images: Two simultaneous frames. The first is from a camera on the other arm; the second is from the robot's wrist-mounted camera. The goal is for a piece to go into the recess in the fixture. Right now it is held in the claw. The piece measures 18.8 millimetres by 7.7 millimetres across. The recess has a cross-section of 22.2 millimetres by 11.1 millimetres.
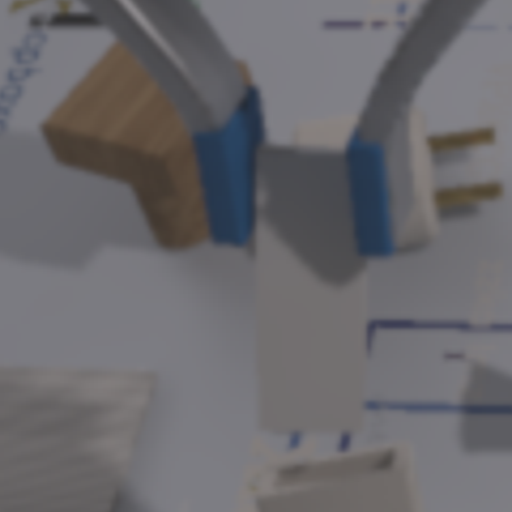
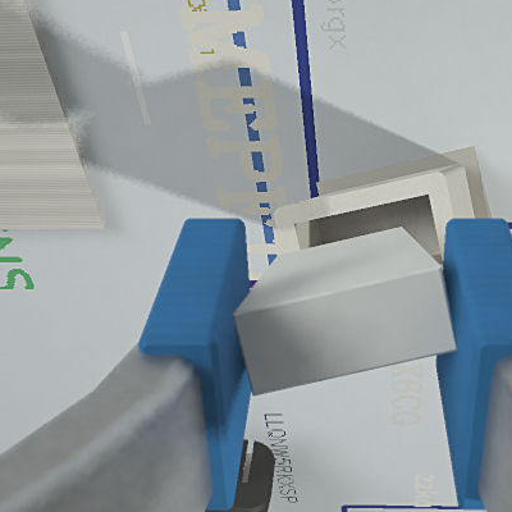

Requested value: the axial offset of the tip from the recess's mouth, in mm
9.2 mm
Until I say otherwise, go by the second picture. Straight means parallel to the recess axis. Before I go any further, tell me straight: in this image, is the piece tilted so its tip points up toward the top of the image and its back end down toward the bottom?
No
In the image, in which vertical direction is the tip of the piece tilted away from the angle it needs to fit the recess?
Down
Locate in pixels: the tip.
[345, 266]
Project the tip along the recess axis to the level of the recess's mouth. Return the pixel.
[357, 257]
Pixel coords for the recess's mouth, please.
[367, 243]
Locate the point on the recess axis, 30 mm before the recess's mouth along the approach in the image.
[322, 273]
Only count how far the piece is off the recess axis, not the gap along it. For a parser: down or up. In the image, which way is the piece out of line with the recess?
down
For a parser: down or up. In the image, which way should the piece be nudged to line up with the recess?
up
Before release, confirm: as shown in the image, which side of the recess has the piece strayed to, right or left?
Left
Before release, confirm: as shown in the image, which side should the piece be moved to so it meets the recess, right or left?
Right
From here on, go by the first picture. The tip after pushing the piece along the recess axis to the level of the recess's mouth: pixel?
[322, 473]
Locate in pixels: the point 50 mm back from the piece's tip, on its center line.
[313, 149]
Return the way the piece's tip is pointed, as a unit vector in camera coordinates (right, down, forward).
[-0.05, 0.96, 0.29]
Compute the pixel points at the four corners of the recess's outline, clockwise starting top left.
[278, 469], [394, 447], [393, 467], [272, 489]
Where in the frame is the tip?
[312, 426]
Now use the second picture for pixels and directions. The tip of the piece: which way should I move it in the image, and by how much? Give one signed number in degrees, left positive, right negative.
-12°
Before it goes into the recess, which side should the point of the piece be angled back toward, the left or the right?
It should be angled back toward the right.
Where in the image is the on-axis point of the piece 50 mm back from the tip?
[345, 331]
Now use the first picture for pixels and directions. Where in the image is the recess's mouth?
[334, 468]
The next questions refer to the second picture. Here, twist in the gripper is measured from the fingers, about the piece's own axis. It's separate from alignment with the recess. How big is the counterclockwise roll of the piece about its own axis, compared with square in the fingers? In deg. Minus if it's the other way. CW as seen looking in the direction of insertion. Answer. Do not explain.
+13
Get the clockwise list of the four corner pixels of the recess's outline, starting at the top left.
[294, 223], [428, 194], [443, 264], [309, 290]
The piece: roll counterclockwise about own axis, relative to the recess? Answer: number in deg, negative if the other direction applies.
0
